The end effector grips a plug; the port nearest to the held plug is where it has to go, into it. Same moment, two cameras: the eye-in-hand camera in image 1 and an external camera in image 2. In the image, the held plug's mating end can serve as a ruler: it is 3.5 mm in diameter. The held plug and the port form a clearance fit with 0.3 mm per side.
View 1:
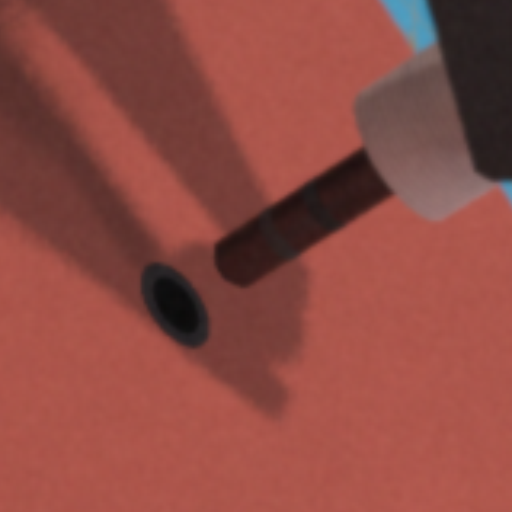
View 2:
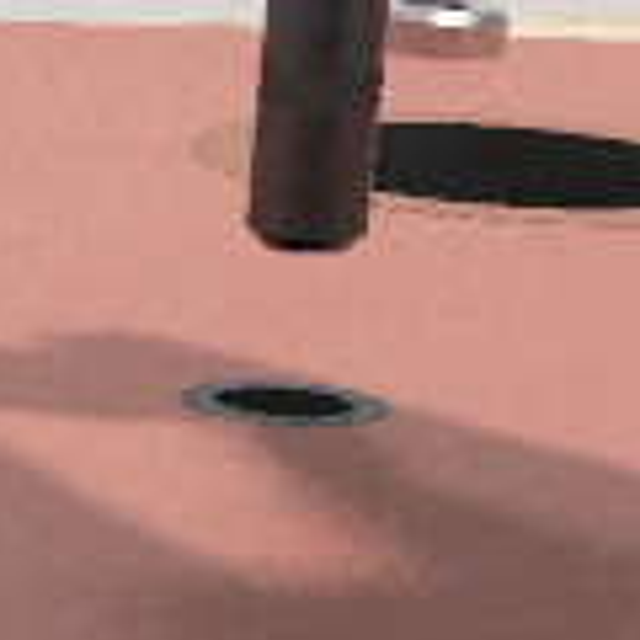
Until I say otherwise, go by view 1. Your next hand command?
It's lined up and straight, so push it straight in.
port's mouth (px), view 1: (175, 305)
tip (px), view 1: (227, 267)
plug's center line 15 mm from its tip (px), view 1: (415, 146)
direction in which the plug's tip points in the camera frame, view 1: [-0.81, 0.46, 0.35]
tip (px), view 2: (304, 246)
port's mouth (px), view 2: (284, 403)
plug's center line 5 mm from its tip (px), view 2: (321, 71)
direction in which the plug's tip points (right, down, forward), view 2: [-0.05, 0.93, 0.36]
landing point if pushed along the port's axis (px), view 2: (289, 405)
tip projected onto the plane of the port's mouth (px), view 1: (172, 302)
